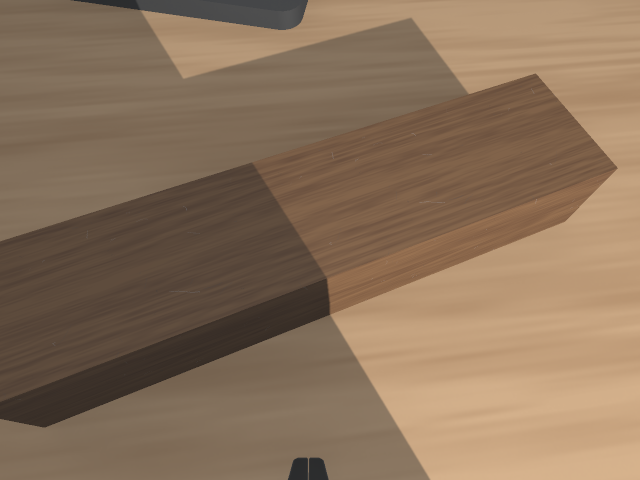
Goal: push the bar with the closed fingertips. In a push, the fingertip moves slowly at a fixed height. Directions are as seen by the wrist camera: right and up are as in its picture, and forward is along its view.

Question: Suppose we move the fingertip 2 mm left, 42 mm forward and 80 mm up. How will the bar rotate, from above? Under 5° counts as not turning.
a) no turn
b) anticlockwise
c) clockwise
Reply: c

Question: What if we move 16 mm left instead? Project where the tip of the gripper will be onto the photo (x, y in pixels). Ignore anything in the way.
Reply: (243, 466)

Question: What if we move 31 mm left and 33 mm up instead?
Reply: (186, 333)

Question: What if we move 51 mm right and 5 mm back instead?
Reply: (521, 476)
